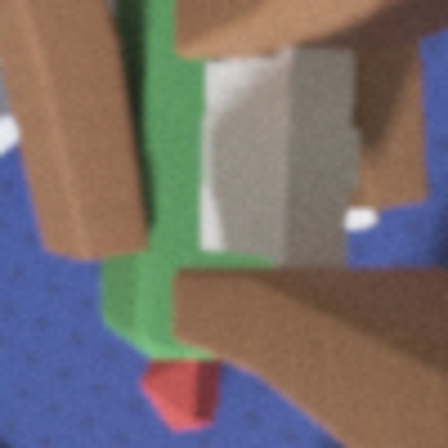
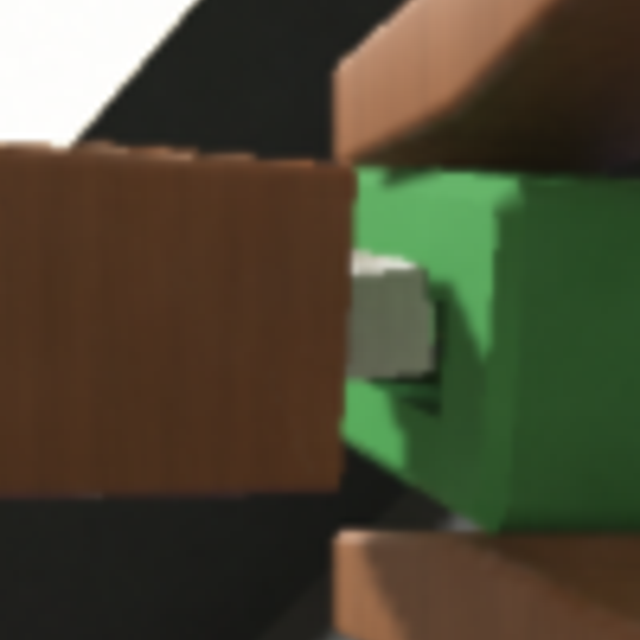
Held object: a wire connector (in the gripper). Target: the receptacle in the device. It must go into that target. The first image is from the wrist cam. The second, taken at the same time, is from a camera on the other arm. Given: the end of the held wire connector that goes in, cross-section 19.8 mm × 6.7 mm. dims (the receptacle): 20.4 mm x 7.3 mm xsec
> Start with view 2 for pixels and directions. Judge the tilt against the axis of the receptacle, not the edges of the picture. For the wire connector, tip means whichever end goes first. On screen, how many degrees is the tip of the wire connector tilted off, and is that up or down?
8°, up

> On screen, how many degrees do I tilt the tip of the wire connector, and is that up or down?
8°, down
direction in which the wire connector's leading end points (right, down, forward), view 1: [-0.41, -0.08, 0.91]

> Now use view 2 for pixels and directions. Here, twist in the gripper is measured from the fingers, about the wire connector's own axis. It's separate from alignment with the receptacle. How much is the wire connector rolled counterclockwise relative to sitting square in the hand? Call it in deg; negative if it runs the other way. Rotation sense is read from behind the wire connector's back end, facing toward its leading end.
1
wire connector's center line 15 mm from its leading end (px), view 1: (300, 158)
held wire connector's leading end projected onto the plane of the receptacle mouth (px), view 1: (226, 155)

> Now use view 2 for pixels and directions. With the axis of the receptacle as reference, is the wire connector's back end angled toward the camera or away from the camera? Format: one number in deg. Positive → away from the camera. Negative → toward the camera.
-4

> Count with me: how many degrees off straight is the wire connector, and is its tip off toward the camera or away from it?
4 degrees, away from the camera.
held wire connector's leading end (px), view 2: (383, 304)

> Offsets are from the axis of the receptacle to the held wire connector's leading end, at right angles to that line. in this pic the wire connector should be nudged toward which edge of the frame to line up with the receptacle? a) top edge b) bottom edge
b

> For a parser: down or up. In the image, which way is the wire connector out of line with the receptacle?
up
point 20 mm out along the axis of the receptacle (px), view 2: (105, 336)
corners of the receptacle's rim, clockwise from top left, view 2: (369, 279), (446, 303), (439, 420), (363, 381)
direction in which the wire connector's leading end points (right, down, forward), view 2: [0.95, -0.14, 0.27]
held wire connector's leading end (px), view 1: (230, 156)
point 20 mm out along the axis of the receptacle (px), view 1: (320, 165)
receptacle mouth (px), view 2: (402, 345)
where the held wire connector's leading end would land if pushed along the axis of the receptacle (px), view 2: (401, 305)
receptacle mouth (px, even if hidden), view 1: (249, 148)

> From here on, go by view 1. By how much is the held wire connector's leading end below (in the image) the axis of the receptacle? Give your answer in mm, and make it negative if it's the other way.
1

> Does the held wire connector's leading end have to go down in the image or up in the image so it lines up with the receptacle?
up

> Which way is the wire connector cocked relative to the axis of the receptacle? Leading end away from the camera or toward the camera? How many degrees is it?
toward, 7 degrees

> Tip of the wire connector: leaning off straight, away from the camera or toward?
Toward

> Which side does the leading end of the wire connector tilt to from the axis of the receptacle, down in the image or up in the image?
down

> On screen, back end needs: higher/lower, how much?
Lower, 6°
